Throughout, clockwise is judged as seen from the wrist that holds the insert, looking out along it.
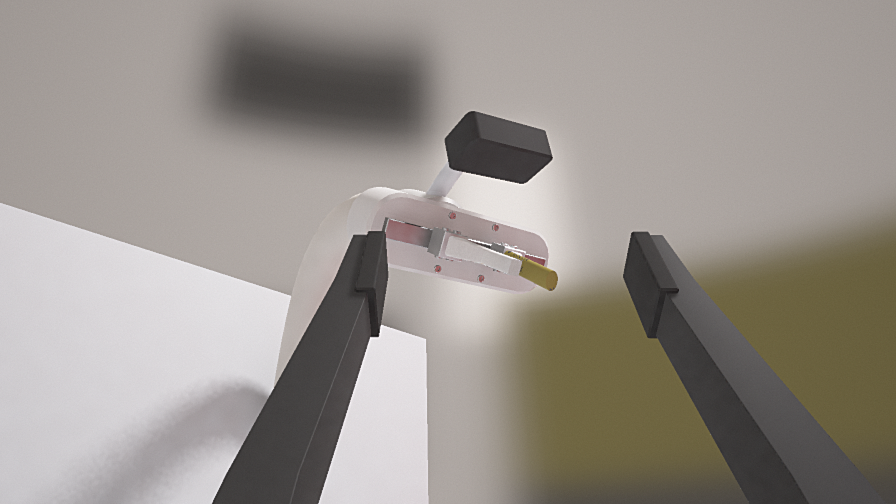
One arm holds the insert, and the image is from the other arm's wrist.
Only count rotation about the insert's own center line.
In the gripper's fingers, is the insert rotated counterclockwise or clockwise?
Clockwise
